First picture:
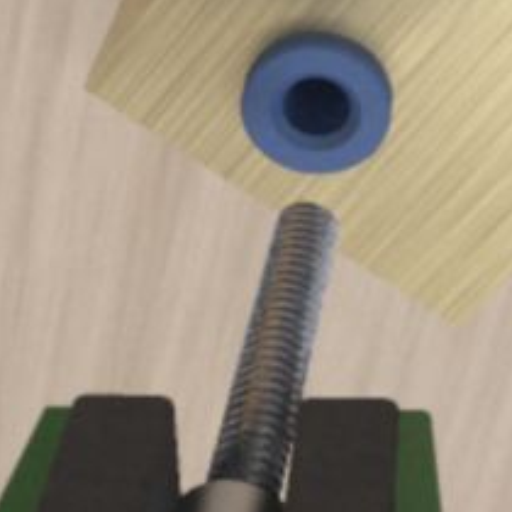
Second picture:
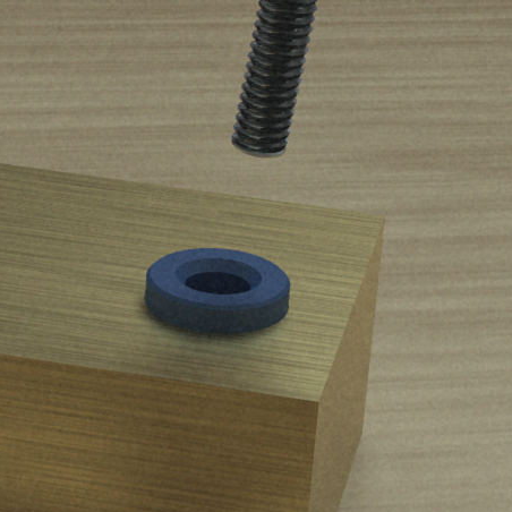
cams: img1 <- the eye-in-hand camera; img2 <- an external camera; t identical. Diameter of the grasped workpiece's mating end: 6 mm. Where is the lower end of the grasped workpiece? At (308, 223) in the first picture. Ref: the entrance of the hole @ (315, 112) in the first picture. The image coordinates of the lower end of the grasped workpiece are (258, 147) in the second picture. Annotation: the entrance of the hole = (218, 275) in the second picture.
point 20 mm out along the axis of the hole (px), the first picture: (296, 228)
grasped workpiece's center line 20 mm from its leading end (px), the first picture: (269, 382)
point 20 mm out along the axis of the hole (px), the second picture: (231, 97)
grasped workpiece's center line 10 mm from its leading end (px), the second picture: (276, 57)
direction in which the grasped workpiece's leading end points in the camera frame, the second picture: [-0.16, 0.87, 0.46]
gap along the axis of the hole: 14.0 mm
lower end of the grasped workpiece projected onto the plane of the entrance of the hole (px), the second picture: (248, 269)
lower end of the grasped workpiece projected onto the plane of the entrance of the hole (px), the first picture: (320, 144)
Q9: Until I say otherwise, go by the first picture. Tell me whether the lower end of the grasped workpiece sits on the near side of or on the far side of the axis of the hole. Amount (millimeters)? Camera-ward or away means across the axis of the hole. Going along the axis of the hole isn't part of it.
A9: far side, 3.6 mm
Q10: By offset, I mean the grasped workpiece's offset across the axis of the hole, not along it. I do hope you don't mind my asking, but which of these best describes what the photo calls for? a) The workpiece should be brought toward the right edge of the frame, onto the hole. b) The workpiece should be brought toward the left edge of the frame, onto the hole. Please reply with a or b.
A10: b
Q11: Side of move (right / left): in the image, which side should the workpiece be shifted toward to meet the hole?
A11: Left
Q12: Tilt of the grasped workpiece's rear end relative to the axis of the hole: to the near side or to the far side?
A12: far side
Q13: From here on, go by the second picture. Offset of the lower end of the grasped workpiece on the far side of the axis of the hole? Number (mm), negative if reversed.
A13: 2.1
